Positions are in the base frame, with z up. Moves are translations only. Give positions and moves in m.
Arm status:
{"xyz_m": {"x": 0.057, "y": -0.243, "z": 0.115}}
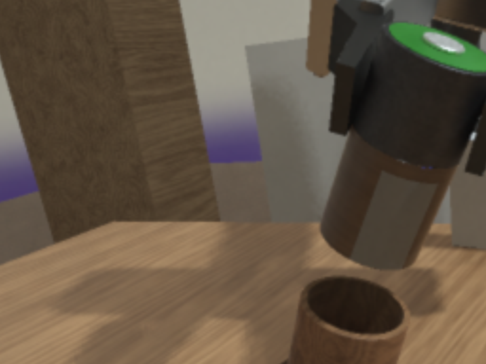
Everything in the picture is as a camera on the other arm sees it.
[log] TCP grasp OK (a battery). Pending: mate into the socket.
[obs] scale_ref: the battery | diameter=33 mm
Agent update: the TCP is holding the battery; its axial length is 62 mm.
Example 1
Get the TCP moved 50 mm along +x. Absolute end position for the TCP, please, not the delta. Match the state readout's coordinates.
{"x": 0.107, "y": -0.243, "z": 0.115}
